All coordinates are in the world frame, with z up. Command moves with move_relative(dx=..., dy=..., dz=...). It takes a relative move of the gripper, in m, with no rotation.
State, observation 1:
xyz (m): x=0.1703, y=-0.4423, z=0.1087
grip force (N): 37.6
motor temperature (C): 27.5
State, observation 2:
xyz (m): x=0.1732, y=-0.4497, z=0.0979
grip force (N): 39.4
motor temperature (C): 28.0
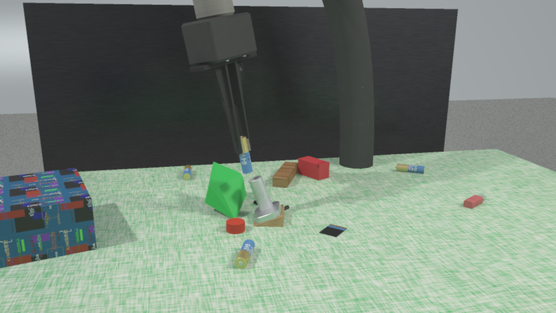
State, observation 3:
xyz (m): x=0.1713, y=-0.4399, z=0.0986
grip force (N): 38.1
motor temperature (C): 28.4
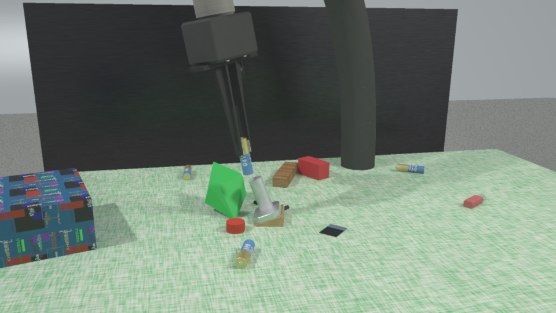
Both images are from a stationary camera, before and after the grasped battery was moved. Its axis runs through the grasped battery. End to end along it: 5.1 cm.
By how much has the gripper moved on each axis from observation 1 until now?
x=0.0010, y=0.0024, z=-0.0101
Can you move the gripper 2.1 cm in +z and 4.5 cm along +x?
move_relative(dx=0.0450, dy=0.0000, dz=0.0210)
